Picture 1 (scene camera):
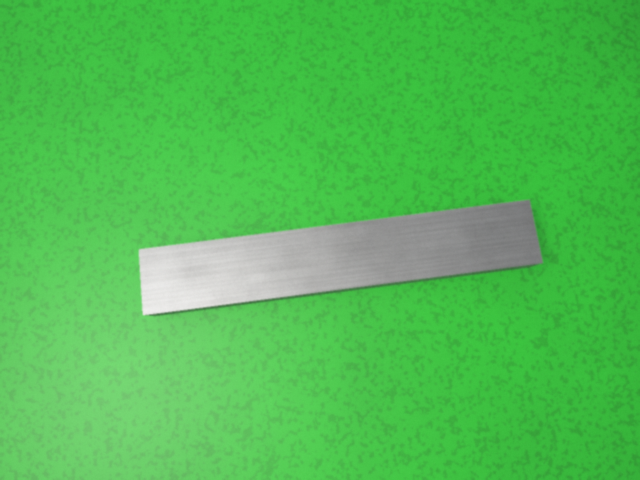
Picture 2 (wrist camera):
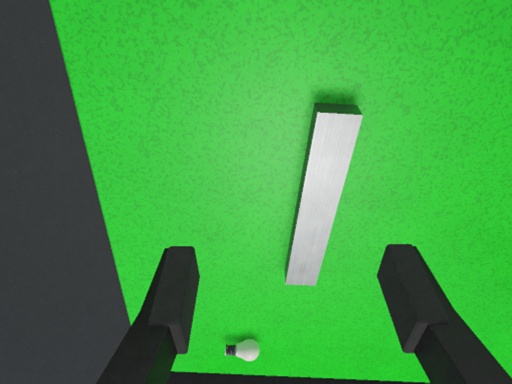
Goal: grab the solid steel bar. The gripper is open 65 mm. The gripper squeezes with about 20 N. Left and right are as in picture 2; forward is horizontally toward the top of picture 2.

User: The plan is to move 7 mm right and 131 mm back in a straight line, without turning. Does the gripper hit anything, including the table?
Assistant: No
